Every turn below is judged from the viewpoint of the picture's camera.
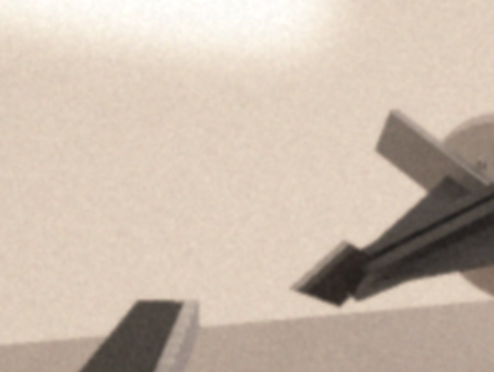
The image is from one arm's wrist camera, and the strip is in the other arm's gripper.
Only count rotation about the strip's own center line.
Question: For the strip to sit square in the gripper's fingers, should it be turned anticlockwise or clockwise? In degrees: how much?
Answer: anticlockwise, 11°
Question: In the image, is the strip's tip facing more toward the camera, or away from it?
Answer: toward
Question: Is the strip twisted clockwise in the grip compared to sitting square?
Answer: yes
